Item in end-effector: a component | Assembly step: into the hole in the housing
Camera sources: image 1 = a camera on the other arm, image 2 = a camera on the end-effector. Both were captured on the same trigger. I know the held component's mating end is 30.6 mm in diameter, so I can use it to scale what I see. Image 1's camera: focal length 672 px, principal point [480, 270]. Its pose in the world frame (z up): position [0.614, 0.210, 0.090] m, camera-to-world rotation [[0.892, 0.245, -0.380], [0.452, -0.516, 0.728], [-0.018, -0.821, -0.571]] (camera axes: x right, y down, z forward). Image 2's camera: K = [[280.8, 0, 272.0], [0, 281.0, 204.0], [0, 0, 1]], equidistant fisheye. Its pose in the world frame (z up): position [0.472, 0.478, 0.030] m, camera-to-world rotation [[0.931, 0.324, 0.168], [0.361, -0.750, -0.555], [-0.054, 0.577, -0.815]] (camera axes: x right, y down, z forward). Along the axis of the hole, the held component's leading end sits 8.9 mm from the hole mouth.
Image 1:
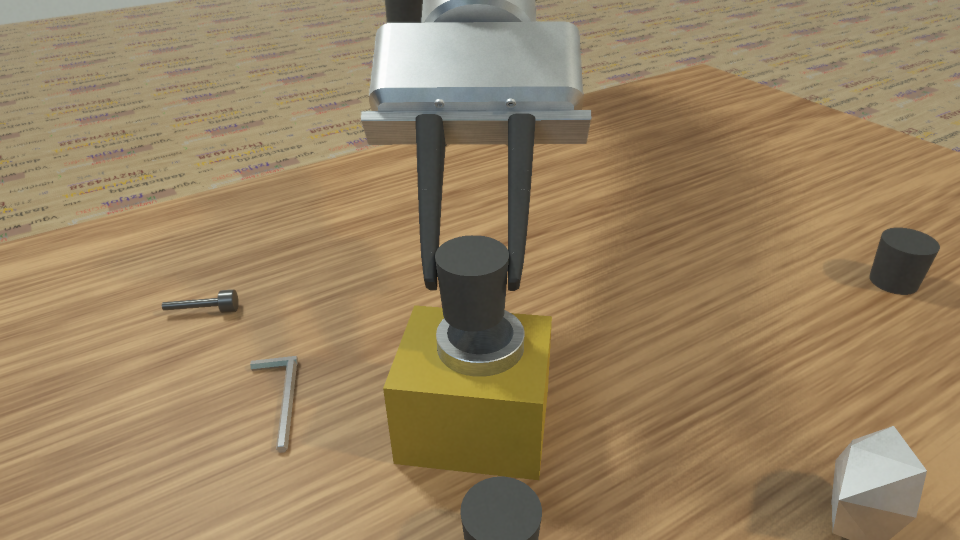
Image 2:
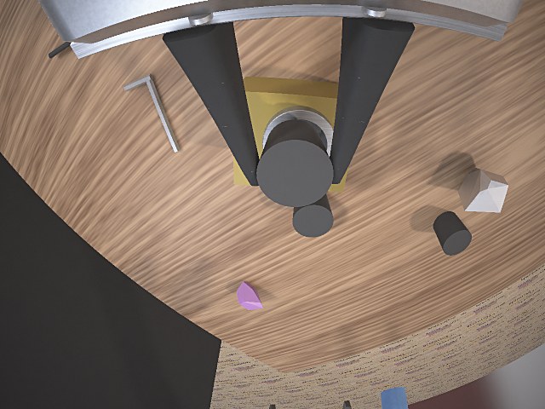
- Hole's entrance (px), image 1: [480, 332]
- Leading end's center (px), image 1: [473, 311]
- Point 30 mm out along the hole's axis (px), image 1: [479, 279]
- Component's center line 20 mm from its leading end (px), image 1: [472, 276]
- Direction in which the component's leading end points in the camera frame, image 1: [0.02, 0.82, 0.57]
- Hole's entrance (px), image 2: [299, 145]
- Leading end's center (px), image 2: [294, 145]
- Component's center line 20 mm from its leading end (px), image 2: [294, 163]
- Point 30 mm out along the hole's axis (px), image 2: [301, 171]
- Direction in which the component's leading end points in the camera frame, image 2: [0.05, -0.58, 0.82]
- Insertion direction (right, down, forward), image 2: [0.05, -0.58, 0.82]
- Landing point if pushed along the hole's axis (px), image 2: [293, 139]
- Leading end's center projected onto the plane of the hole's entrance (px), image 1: [474, 326]
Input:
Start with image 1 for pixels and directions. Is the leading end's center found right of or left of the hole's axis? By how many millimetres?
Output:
2.8 mm left
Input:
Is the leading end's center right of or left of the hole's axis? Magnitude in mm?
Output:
2.8 mm left
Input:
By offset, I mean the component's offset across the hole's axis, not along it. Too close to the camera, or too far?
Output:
Too far.
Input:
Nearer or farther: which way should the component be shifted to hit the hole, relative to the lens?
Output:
Nearer
